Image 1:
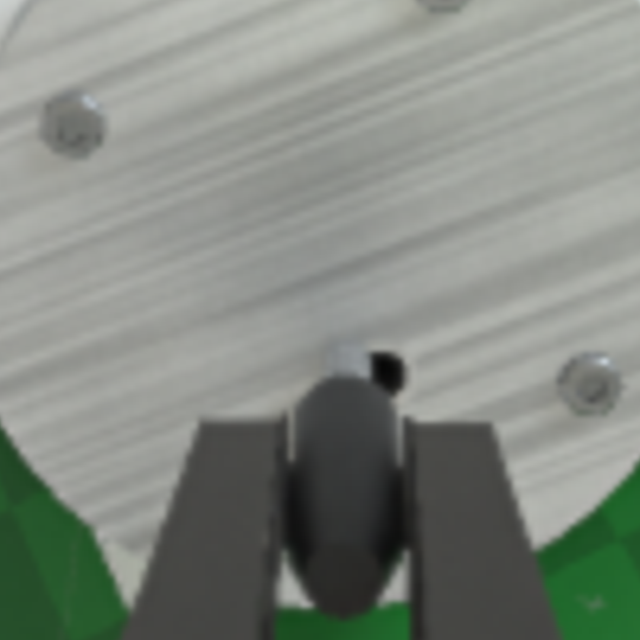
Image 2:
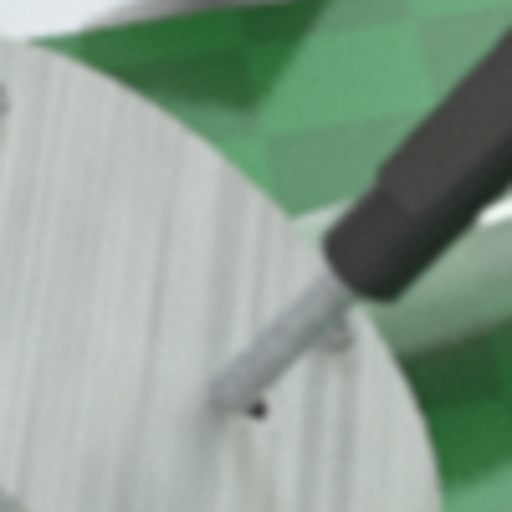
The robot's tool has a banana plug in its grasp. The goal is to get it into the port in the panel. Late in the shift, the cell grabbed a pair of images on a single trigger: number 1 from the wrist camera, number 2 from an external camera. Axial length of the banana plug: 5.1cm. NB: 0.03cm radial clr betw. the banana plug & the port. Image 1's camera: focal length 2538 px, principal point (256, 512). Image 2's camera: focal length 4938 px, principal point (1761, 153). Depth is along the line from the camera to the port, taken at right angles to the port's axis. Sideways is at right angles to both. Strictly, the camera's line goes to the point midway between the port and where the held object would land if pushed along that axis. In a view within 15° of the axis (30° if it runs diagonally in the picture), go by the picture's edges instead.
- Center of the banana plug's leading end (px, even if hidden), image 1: (347, 361)
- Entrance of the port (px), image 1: (380, 375)
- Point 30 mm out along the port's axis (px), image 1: (405, 505)
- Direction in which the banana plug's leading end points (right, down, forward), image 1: [0.04, -0.34, 0.94]
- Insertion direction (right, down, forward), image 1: [-0.02, -0.37, 0.93]
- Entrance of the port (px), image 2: (247, 400)
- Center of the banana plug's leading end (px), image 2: (225, 398)
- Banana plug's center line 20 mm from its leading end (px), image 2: (376, 251)
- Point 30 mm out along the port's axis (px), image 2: (489, 180)
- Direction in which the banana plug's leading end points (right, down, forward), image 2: [-0.72, 0.62, 0.31]
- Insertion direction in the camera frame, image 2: [-0.74, 0.62, 0.25]
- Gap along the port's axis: 0.2 mm
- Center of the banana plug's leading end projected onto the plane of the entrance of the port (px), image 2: (223, 400)
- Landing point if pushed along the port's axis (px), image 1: (347, 360)
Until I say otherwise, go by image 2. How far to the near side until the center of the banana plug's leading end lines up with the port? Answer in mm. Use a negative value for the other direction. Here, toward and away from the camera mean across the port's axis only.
-2.9
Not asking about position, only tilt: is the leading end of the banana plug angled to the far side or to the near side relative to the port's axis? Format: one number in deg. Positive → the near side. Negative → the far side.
-3
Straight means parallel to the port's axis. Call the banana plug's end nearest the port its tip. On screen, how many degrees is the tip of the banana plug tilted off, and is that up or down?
2°, down
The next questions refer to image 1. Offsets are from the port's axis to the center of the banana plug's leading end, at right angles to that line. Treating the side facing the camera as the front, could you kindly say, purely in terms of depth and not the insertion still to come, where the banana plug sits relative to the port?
In front of it
